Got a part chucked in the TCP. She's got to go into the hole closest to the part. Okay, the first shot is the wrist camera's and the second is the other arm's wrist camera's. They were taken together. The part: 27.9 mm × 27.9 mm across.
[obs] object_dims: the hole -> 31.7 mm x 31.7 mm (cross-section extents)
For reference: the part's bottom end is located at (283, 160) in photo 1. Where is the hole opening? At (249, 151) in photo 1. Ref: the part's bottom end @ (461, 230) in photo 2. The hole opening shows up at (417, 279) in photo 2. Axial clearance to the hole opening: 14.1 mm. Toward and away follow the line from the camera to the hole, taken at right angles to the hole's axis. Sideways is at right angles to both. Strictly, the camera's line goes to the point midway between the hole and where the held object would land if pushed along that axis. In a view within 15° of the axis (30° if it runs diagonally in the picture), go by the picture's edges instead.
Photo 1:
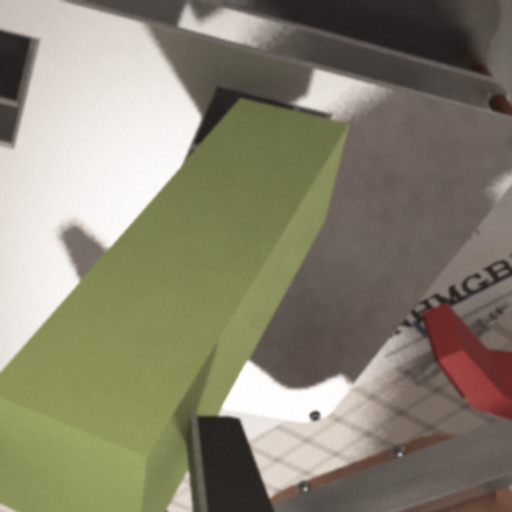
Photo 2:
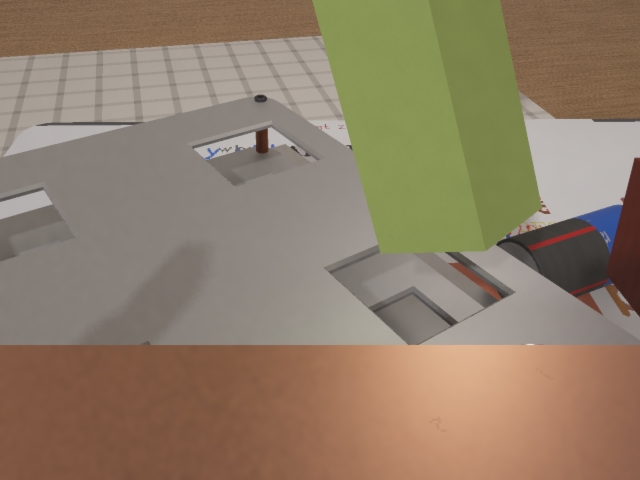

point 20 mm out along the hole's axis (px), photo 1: (260, 195)
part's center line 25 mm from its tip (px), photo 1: (252, 205)
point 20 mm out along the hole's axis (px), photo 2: (427, 212)
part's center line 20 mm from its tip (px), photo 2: (441, 149)
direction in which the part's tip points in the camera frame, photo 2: [0.27, 0.93, 0.23]
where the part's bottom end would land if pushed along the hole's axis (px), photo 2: (452, 276)
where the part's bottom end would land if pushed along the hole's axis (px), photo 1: (275, 130)

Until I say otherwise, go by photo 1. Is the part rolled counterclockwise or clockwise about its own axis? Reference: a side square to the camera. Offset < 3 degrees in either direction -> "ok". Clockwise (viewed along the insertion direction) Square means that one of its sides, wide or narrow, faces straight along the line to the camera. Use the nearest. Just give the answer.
counterclockwise

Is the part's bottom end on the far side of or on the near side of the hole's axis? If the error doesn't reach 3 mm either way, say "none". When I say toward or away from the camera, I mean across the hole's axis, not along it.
near side

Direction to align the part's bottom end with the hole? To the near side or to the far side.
far side

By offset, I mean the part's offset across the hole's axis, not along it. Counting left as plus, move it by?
7.9 mm

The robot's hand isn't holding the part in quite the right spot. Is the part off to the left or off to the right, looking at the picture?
It's off to the right.

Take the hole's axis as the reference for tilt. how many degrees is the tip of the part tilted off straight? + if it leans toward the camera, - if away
-16°

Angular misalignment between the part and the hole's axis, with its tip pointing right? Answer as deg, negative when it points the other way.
23

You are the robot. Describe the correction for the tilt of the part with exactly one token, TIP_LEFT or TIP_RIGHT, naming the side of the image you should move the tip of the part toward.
TIP_LEFT

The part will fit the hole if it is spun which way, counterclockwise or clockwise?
clockwise

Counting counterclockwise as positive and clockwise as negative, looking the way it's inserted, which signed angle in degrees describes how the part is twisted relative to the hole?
15°

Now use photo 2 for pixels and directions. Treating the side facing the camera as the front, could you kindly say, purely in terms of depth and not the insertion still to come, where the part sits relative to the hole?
Behind it

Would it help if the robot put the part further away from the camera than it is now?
No
